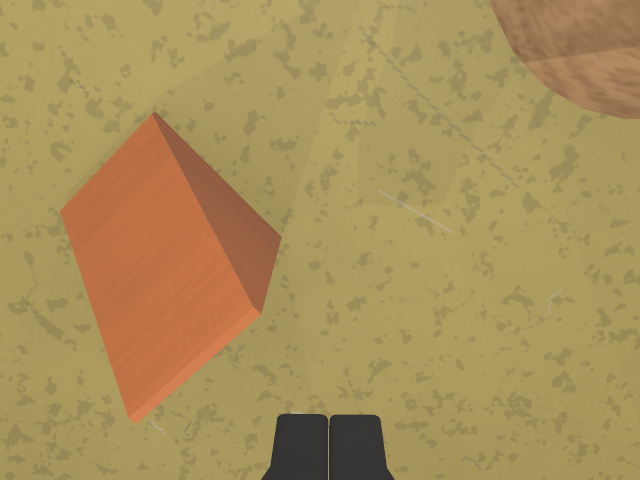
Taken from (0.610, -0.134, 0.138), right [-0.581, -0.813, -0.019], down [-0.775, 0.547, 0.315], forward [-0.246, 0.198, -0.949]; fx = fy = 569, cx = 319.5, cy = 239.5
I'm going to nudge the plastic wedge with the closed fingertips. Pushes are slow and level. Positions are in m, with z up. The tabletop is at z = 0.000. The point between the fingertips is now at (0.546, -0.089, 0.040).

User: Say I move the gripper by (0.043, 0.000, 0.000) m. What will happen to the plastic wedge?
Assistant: It slides, and turns counterclockwise by about 35° (seen from above).

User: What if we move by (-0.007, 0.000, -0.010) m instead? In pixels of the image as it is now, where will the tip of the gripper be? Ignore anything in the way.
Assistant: (347, 442)
